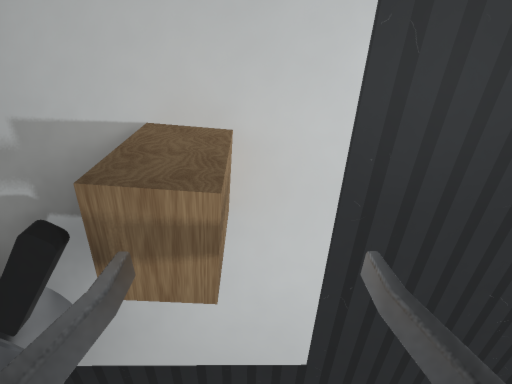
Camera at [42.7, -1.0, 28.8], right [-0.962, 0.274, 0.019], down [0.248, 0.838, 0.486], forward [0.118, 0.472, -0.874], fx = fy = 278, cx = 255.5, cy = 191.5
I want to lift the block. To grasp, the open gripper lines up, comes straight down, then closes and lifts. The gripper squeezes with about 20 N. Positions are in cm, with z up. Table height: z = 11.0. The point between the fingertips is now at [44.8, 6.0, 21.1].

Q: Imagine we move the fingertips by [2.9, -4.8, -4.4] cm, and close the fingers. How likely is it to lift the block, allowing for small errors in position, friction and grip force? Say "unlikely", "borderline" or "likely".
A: unlikely

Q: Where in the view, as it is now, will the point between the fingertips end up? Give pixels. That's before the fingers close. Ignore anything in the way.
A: [155, 128]

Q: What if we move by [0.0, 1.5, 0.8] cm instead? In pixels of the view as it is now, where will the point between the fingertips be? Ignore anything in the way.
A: [260, 309]
